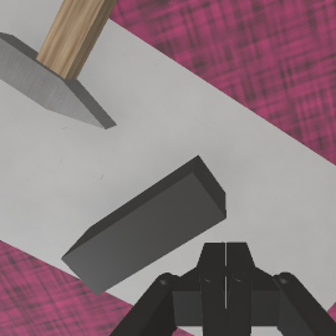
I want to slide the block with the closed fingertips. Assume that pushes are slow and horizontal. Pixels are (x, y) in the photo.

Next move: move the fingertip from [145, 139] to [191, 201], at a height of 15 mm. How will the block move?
It slides, and turns clockwise by about 30° (seen from above).
